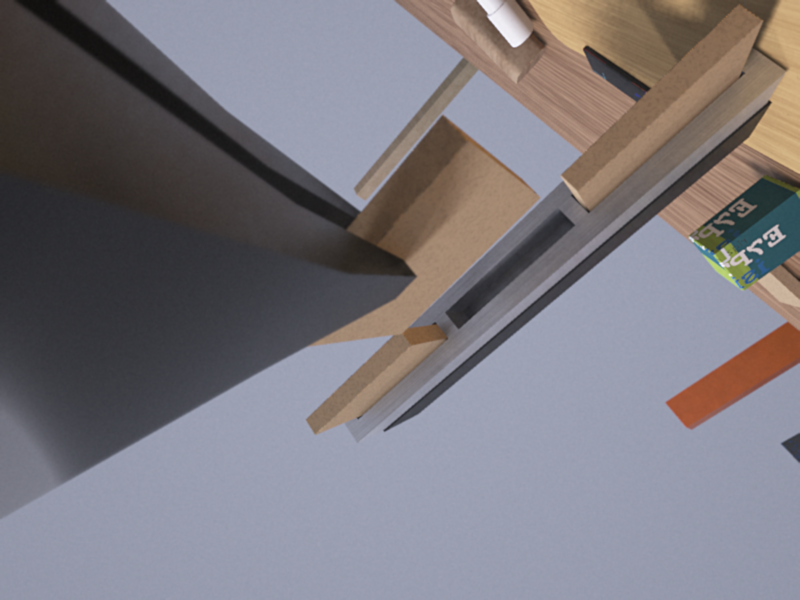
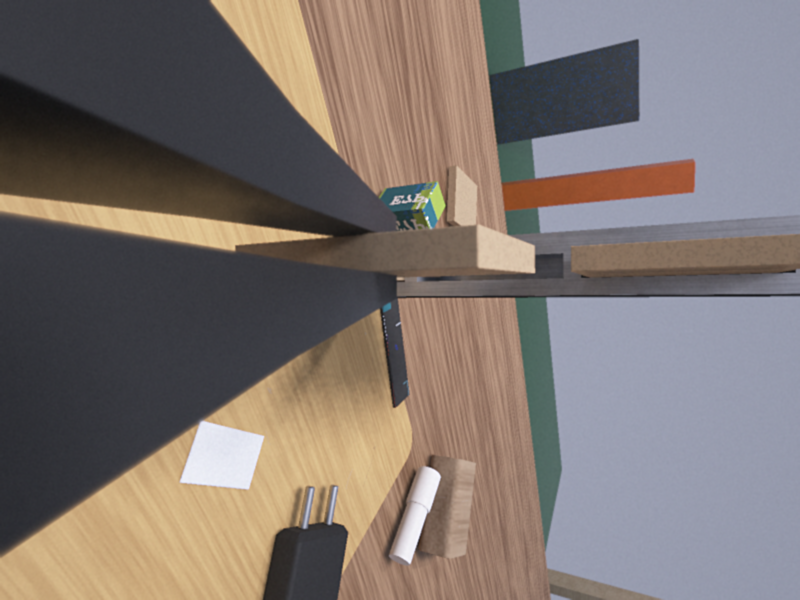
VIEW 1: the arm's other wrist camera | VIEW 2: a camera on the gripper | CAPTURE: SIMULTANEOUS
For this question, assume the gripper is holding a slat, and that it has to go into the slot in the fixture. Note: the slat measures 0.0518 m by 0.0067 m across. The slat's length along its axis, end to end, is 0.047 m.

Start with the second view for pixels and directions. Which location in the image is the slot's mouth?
x=484, y=268

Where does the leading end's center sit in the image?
x=436, y=264

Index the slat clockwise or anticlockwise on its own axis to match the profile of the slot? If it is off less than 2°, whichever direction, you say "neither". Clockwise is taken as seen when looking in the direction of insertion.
neither

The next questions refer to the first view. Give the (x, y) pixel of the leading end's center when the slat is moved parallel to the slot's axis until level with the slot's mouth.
x=502, y=270

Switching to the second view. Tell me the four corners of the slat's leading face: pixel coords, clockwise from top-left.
x=355, y=256, x=534, y=245, x=534, y=273, x=356, y=279

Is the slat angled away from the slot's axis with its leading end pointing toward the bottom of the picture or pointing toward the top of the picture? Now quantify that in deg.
Up, 1°

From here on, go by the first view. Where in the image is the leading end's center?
x=458, y=262

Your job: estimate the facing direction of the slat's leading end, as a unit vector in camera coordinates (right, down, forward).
[0.51, 0.00, 0.86]

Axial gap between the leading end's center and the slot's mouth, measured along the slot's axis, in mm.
43.1 mm

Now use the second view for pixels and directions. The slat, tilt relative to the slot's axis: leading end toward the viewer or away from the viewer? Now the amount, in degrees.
Away, 2°

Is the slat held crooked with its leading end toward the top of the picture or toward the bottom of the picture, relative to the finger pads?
Up

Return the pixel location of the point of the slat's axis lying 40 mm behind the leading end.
x=358, y=256

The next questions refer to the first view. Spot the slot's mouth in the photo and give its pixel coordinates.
x=505, y=271

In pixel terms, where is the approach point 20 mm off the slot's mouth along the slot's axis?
x=488, y=268

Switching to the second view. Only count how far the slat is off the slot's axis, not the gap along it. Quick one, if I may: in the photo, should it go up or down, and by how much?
Up, 1.0 mm

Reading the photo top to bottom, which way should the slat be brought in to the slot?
Toward the top

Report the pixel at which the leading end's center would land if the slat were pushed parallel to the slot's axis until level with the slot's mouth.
x=485, y=271

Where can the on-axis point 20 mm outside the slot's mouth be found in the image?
x=465, y=265

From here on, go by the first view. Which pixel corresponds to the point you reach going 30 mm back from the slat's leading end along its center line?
x=400, y=252
